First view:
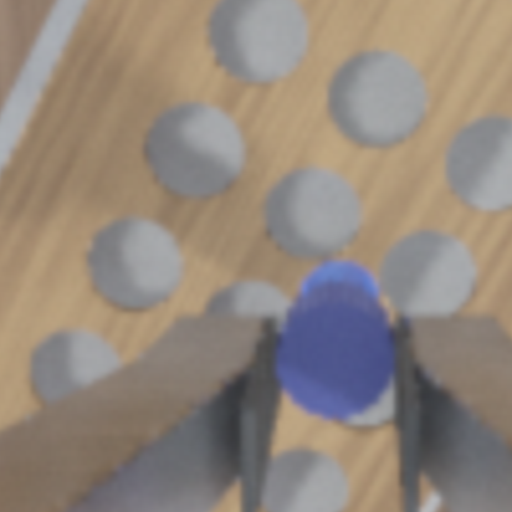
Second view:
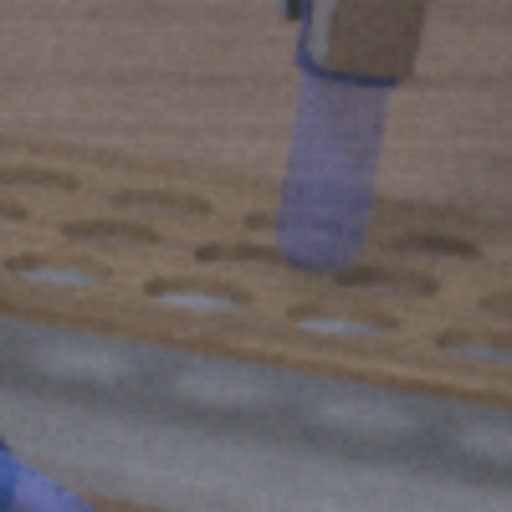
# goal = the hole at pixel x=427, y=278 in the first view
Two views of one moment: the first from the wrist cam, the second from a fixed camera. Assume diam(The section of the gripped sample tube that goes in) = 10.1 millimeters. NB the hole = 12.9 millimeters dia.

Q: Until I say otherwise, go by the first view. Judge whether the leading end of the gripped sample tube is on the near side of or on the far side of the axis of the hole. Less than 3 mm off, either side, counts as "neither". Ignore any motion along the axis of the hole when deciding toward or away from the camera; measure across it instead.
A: neither
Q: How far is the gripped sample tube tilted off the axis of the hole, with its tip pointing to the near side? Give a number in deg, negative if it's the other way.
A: -5
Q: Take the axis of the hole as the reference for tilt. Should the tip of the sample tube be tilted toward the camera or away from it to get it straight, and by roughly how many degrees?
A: Toward the camera, 5°
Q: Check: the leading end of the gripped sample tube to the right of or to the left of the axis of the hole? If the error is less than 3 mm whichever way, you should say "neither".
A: Left
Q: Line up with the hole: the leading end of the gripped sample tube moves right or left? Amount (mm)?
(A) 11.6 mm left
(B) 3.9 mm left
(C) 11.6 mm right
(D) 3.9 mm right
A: C
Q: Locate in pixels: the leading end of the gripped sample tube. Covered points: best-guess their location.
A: (340, 292)
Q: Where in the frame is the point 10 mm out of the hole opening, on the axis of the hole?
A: (431, 300)
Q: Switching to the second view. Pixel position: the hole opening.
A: (342, 318)
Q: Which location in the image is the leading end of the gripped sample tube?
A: (312, 272)
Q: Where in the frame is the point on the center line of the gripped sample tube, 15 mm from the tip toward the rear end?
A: (334, 149)
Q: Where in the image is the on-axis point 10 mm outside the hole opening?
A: (349, 234)
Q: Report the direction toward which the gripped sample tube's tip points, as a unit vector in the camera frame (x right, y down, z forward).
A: [-0.14, 0.96, 0.23]
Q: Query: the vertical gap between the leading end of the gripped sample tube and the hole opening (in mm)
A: 2.0
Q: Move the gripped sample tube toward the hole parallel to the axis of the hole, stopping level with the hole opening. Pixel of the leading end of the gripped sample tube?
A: (311, 288)
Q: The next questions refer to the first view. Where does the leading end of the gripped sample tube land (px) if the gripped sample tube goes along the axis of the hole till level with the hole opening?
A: (340, 287)
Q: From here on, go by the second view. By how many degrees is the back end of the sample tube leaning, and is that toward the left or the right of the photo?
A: 5°, toward the right.
